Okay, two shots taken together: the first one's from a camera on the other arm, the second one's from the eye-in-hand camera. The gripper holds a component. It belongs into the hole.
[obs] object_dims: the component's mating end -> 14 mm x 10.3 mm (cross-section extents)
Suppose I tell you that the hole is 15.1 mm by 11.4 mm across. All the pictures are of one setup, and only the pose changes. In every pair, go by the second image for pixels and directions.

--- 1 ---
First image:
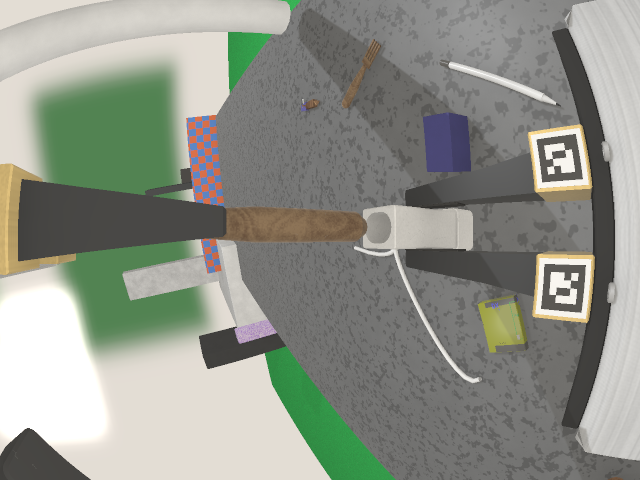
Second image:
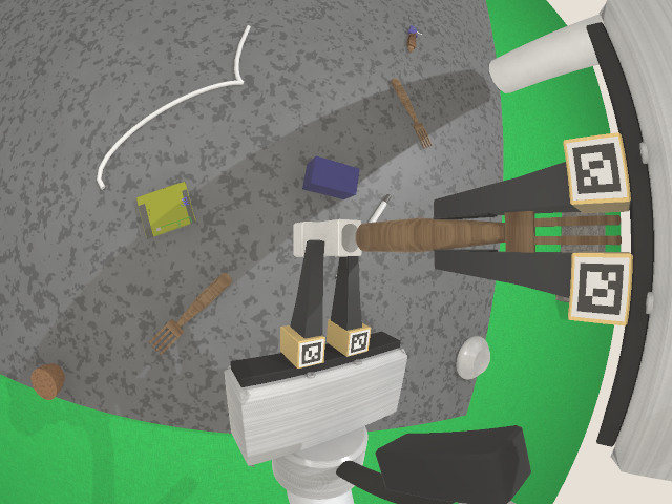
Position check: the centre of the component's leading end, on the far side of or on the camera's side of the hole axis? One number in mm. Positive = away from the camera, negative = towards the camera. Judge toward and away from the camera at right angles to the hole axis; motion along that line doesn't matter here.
0.0
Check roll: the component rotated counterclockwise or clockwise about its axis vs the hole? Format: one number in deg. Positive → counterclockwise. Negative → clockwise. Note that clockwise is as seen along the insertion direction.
0
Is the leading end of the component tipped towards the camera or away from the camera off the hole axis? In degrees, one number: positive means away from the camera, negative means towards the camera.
0
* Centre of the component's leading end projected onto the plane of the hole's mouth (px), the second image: (350, 238)
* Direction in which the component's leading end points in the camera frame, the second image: [-0.56, -0.01, 0.83]

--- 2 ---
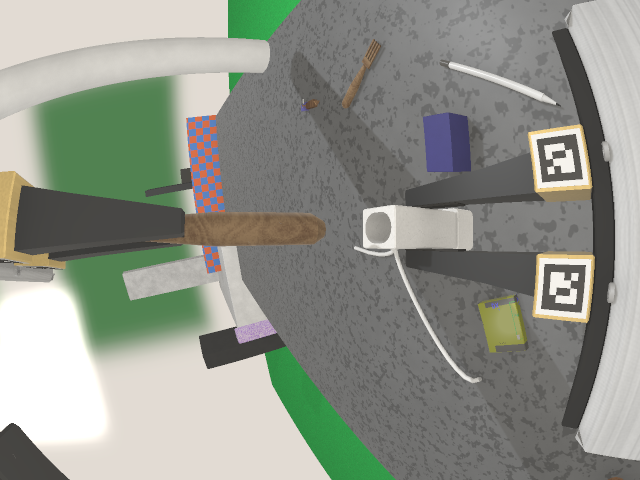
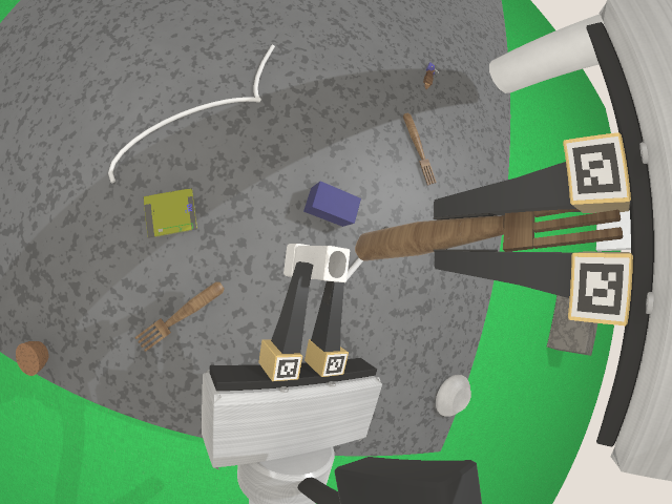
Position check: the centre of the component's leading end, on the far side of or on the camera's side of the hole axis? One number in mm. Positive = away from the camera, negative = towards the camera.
0.5
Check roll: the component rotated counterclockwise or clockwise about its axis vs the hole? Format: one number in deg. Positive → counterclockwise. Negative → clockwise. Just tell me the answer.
-17
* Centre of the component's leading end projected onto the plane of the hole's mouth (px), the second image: (339, 247)
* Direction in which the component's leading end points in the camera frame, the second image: [-0.56, 0.09, 0.82]

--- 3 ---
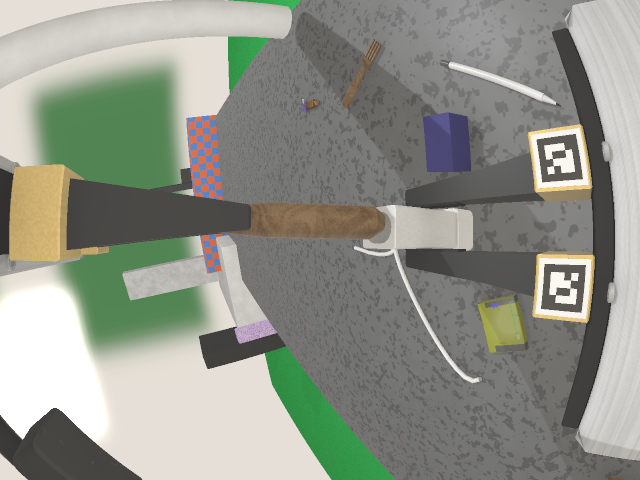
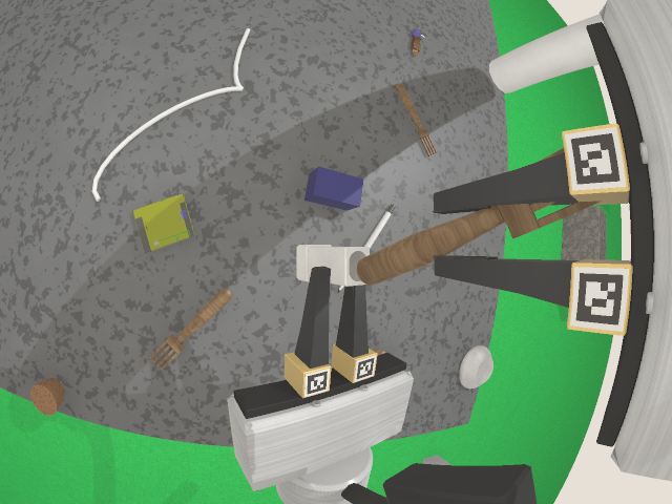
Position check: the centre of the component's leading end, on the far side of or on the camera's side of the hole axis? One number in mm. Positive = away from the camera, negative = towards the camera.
1.9
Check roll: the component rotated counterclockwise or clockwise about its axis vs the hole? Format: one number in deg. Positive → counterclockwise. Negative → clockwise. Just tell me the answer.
19
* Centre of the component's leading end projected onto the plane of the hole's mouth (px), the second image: (360, 273)
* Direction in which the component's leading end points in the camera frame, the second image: [-0.55, 0.31, 0.78]

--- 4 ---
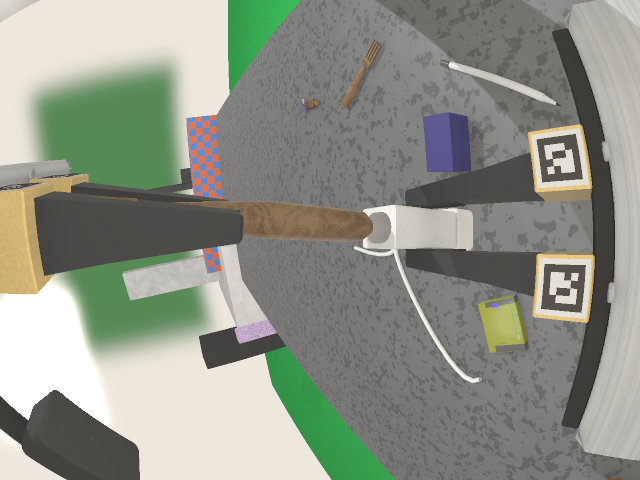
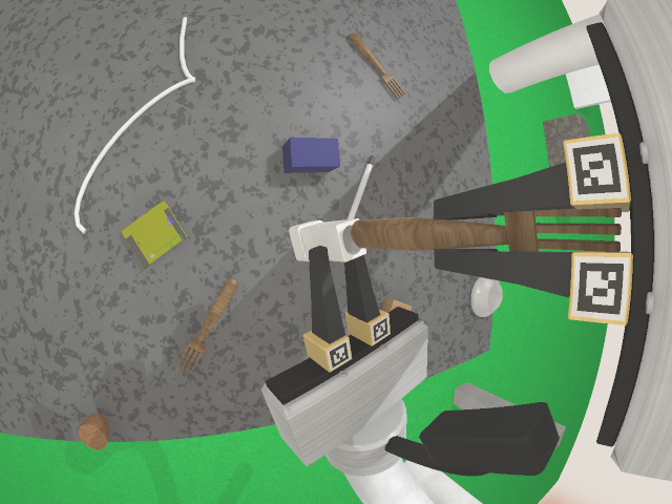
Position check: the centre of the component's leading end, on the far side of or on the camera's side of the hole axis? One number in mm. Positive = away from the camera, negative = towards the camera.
-0.7
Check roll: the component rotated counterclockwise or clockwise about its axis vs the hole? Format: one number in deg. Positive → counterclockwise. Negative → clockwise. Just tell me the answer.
11
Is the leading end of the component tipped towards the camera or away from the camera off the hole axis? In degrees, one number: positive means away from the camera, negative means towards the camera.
-3
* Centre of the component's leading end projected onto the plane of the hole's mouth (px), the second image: (351, 234)
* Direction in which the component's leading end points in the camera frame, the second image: [-0.62, -0.04, 0.79]
